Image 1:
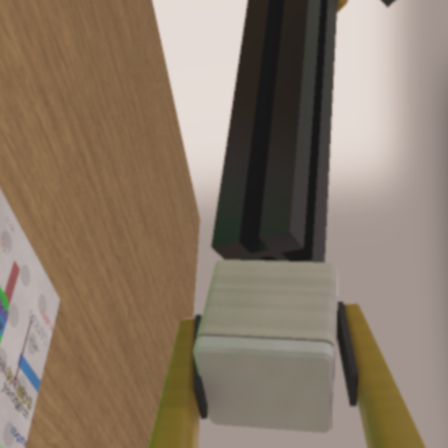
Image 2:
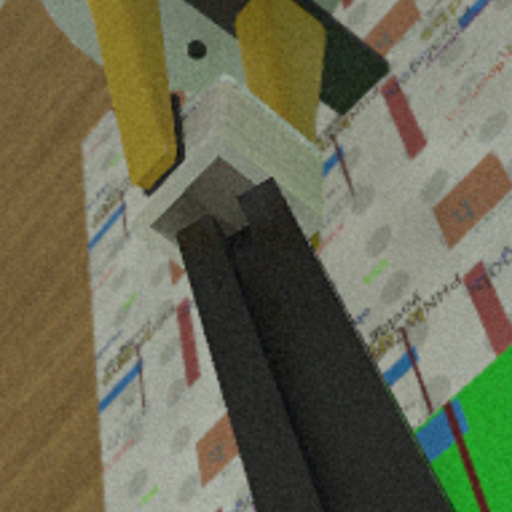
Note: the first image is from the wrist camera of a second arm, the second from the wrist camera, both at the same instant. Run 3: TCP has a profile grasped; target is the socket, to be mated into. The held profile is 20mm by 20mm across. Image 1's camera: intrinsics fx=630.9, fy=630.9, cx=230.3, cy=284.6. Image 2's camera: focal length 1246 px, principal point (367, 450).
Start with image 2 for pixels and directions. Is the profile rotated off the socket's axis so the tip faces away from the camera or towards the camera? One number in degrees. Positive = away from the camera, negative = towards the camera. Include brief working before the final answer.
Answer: Tip at (251, 249)
50 mm back along its center line: (303, 374)
If it were straight, that would be at (237, 436)
The difference has a component of 58.7 px towards the camera
At about 5.04 px/mm, that's 58.7 / 5.04 = 11.6 mm
Its tail end leans asin(11.6 / 50) = 13° that way, so its tip points away from the camera
Answer: 13

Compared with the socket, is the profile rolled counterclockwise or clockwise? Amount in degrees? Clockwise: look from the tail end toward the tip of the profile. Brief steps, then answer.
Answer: Across its tip, its midline runs from (203, 277) to (299, 222)
Matched to the socket, that would run from (216, 291) to (286, 207)
So it's rolled about 21° clockwise
Answer: Clockwise, 21°

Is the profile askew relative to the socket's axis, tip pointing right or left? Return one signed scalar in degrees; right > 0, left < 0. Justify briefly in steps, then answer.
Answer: Tip at (251, 249)
50 mm back along its center line: (303, 374)
If it were straight, that would be at (237, 436)
The difference has a component of 58.8 px right
At about 6.71 px/mm, that's 58.8 / 6.71 = 8.8 mm
Its tail end leans asin(8.8 / 50) = 10° that way, so its tip points left
Answer: -10

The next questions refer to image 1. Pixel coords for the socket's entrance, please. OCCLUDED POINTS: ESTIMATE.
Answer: (278, 304)

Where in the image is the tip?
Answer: (268, 260)

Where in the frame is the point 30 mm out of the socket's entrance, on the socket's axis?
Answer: (290, 220)

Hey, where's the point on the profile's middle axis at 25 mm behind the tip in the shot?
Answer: (276, 175)

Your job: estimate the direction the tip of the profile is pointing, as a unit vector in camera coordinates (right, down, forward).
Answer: [-0.11, 0.88, -0.46]

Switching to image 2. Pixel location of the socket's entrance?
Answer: (226, 224)

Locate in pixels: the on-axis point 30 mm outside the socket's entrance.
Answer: (216, 322)

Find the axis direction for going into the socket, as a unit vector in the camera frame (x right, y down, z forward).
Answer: [-0.03, -0.68, 0.73]

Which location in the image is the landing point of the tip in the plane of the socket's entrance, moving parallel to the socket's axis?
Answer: (253, 219)

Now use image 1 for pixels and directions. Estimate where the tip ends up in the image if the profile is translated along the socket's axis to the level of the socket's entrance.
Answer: (263, 290)

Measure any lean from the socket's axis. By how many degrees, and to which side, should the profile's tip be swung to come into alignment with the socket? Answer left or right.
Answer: 3 degrees, left

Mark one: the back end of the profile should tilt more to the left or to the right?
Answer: right
